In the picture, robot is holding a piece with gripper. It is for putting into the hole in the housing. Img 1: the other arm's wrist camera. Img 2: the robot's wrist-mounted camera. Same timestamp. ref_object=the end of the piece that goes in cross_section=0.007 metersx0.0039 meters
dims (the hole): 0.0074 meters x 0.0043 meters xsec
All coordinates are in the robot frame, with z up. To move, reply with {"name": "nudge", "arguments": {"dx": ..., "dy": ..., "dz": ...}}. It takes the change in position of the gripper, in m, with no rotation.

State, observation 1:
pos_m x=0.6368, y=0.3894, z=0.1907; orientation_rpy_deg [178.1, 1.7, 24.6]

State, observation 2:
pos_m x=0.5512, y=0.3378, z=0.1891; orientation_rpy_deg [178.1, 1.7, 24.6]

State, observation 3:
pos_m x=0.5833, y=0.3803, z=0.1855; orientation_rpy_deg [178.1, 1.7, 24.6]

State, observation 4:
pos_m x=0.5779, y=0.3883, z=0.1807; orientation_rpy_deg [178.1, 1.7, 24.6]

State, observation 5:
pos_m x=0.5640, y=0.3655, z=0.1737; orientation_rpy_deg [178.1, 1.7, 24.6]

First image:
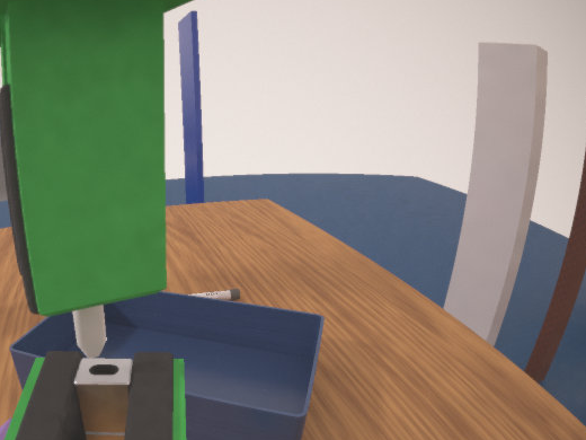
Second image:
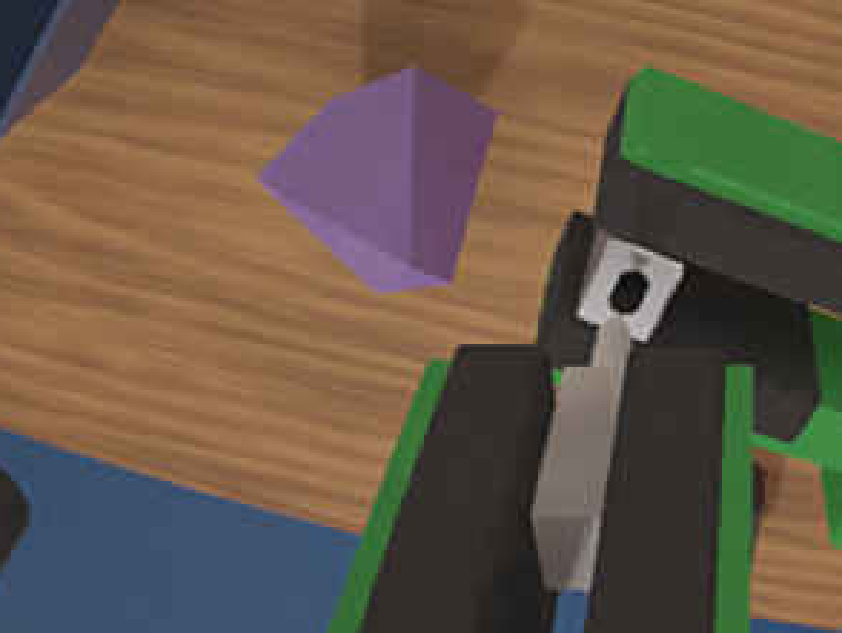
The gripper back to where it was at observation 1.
{"name": "nudge", "arguments": {"dx": 0.0728, "dy": 0.0239, "dz": 0.0170}}

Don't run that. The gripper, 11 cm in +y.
{"name": "nudge", "arguments": {"dx": 0.0000, "dy": 0.1100, "dz": 0.0000}}
